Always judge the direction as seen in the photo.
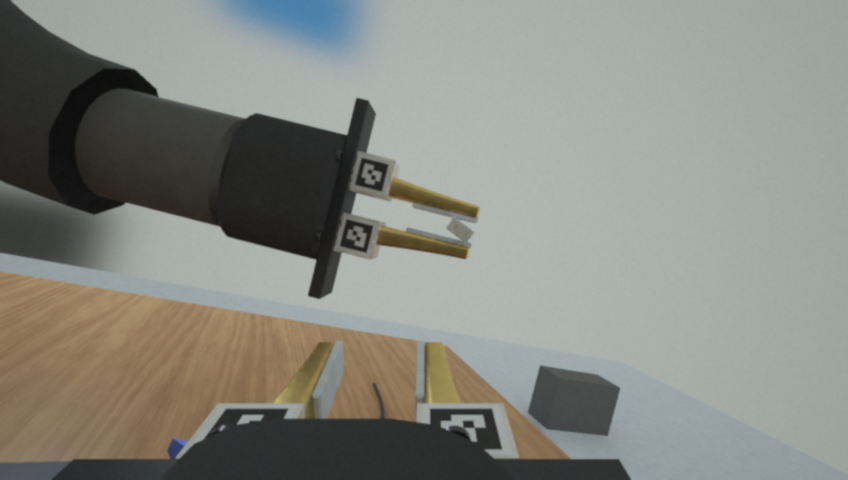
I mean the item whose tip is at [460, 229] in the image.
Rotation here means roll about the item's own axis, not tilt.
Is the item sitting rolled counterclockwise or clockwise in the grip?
clockwise
